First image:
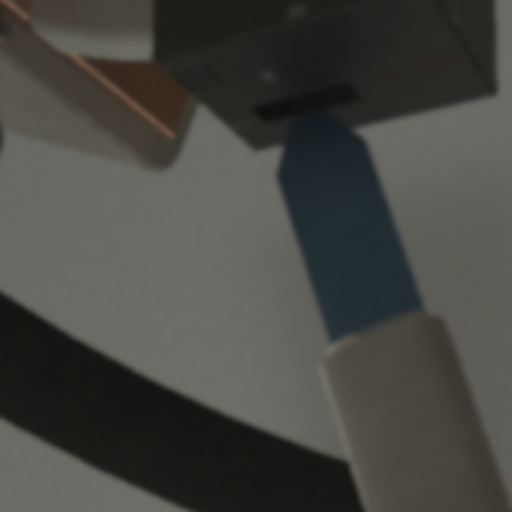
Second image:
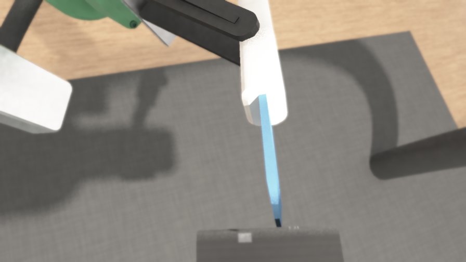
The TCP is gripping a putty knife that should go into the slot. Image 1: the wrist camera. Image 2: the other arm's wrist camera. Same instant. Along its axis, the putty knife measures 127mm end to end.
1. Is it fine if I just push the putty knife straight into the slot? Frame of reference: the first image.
Not yet. Swing the putty knife's tail end 16 deg left and 8 deg away from the camera, pivoting on its tip. Turn it 11 deg counterclockwise, as seen from its tail end. Then push it straight in.
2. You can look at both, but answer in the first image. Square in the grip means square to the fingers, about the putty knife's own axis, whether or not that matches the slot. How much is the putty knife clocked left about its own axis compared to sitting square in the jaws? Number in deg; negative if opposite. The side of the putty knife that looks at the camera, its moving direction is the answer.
11
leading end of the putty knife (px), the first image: (307, 116)
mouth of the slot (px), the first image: (306, 103)
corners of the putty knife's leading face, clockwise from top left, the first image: (289, 121), (322, 107), (324, 111), (292, 125)
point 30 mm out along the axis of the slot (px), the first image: (305, 295)
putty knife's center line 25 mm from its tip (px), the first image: (355, 260)
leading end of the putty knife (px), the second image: (278, 223)
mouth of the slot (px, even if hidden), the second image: (278, 231)
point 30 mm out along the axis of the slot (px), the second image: (267, 117)
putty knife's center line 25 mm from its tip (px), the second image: (268, 141)
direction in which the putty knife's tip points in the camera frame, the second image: [0.01, 0.76, -0.65]
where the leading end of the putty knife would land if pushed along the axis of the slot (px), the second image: (278, 231)
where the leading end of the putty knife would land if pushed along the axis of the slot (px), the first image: (307, 104)
